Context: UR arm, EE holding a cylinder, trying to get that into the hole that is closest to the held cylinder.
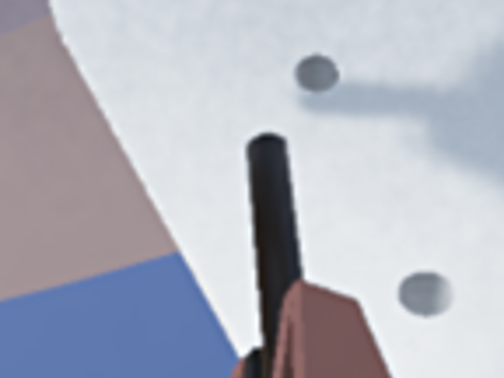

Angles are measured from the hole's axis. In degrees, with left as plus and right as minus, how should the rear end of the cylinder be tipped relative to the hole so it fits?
+10°
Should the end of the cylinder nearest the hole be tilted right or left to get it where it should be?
right
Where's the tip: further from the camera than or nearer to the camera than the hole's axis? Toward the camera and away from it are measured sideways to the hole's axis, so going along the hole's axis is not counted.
Further
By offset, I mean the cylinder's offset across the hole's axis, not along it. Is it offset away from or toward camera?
Away
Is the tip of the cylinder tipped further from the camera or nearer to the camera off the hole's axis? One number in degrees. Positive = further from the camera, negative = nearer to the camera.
-11
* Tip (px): x=266, y=142
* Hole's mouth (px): x=317, y=75
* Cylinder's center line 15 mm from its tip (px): x=279, y=275
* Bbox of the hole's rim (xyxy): [295, 55, 339, 94]
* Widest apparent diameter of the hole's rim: 44 px
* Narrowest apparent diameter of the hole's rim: 38 px
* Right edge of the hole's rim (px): x=339, y=77
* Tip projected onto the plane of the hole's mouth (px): x=270, y=103
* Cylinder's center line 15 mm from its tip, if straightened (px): x=253, y=253
